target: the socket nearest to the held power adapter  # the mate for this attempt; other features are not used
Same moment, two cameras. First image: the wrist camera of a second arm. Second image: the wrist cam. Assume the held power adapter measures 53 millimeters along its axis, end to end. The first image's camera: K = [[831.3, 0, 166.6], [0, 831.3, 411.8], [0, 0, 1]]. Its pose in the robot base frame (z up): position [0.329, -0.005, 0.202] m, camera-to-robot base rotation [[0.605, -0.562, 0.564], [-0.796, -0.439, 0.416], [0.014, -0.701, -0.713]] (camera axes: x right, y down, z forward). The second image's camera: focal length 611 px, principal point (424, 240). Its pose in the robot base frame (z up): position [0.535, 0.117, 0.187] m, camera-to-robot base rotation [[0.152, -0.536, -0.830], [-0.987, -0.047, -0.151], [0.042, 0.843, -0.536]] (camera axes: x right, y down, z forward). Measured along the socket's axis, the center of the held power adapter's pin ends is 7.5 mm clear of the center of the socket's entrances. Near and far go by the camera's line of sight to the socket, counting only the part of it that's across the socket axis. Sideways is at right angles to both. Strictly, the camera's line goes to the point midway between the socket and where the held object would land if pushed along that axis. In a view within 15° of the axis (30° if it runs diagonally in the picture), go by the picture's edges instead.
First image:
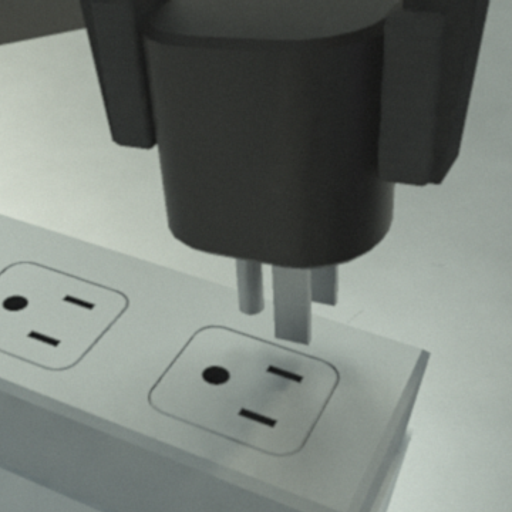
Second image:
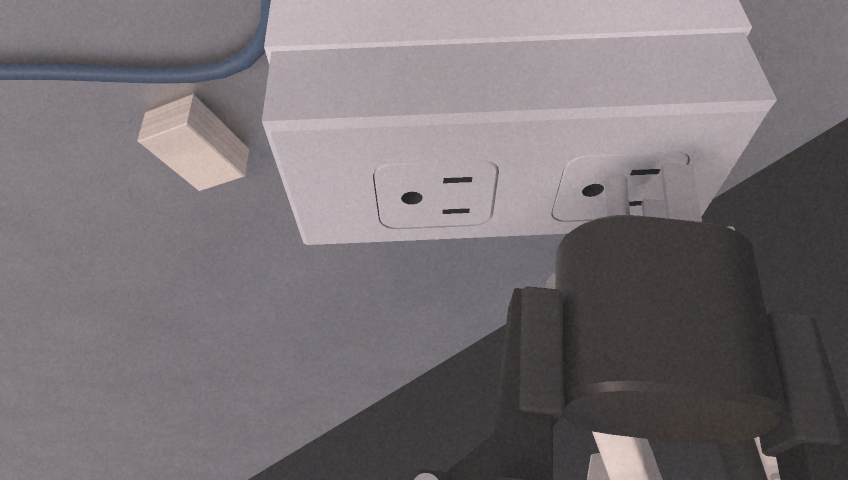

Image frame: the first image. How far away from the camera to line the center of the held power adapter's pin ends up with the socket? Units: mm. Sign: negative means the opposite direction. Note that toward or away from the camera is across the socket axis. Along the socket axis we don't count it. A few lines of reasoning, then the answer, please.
The first image: tip at (280, 315), socket at (245, 385)
The second image: tip at (642, 181), socket at (616, 189)
Let g be the gap along the axis, d the offset away from the first image's camera, and s the offset to the right in the first image
s ≈ 4.8 mm
In the first image it looks 13.5 mm out along the axis: 0.73 g + 0.69 d - 0.02 s = 13.5
In the second image it looks -0.3 mm out along the axis: 0.83 g - 0.56 d + 0.04 s = -0.3
Solving: g = 7.4 mm, d = 11.9 mm
Final answer: -11.9
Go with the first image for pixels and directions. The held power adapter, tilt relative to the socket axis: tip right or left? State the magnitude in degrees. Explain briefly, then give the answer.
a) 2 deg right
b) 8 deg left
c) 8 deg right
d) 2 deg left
Tip at (280, 315)
50 mm back along its center line: (269, 30)
If it were straight, that would be at (320, 37)
The difference has a component of 51.2 px left
At about 7.05 px/mm, that's 51.2 / 7.05 = 7.3 mm
Its tail end leans asin(7.3 / 50) = 8° that way, so its tip points right
Final answer: c
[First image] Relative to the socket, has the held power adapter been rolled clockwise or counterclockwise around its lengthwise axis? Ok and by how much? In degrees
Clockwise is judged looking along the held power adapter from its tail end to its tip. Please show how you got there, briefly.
Across its tip, its midline runs from (240, 307) to (323, 324)
Matched to the socket, that would run from (240, 308) to (323, 323)
So it's rolled about 2° clockwise
Final answer: clockwise, 2 deg
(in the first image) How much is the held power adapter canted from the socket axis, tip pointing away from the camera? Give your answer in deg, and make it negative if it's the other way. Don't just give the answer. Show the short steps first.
If it were straight, the held power adapter would be seen about 52° from end-on
It's seen about 55° from end-on
Its tail end leans 55 - 52 = 3° away from the camera, so its tip points toward the camera
Final answer: -3
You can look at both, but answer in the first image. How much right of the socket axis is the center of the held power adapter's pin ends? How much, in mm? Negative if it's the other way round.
+4.8
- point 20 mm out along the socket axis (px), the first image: (255, 297)
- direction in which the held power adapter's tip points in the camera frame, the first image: [0.12, 0.75, 0.65]
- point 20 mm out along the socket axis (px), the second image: (635, 259)
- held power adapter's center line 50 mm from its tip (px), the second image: (664, 403)
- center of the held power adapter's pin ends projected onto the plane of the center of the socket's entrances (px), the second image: (634, 155)
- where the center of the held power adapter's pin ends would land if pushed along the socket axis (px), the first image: (276, 346)
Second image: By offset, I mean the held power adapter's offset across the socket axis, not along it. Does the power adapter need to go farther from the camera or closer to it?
Farther from the camera, by 11.3 mm.
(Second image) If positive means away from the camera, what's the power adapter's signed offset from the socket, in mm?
-11.3 mm
